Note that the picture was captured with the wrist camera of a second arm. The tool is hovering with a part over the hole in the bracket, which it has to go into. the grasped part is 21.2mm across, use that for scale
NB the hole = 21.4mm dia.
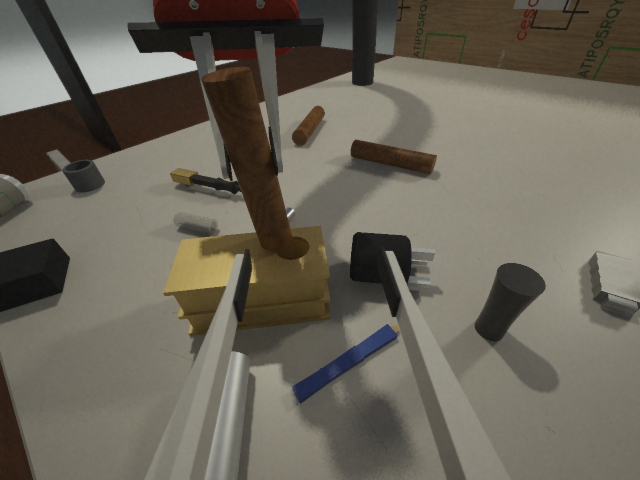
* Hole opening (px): [292, 247]
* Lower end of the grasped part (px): [276, 239]
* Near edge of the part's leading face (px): [277, 250]
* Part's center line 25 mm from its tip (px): [266, 208]
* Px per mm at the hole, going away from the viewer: 1.1
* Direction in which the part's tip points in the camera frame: [0.12, 0.73, 0.68]
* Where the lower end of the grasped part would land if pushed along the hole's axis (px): [276, 241]
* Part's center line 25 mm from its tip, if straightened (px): [270, 207]
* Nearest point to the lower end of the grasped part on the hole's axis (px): [292, 245]
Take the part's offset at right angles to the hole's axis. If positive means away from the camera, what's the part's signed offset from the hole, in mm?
+8.4 mm
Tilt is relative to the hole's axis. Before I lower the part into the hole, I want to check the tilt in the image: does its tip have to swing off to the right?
No
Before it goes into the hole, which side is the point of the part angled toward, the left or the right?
It's angled toward the right.
